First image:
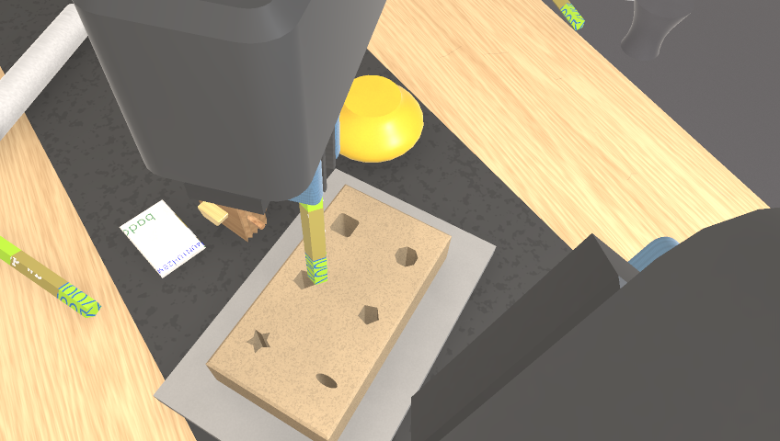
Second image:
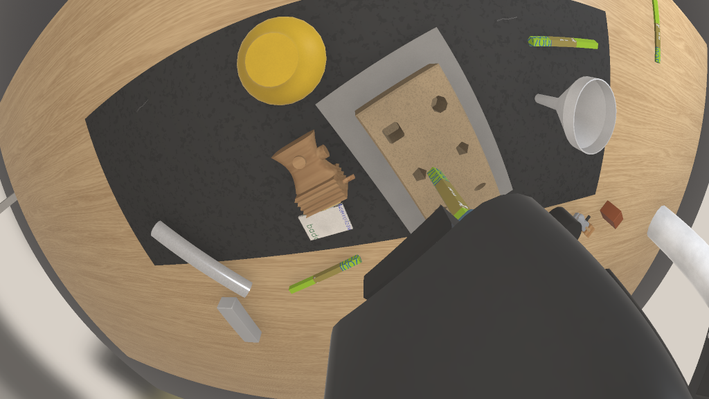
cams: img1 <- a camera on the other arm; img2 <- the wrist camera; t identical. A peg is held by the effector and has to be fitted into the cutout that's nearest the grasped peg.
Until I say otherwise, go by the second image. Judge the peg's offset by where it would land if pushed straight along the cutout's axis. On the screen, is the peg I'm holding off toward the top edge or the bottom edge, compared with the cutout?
top
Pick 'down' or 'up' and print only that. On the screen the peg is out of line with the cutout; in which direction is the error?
up
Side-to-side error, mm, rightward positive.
6 mm
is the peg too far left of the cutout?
no
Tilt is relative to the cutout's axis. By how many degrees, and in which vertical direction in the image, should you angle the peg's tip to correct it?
2° up
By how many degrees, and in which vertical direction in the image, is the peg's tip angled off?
2° down
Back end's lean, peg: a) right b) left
b
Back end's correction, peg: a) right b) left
a
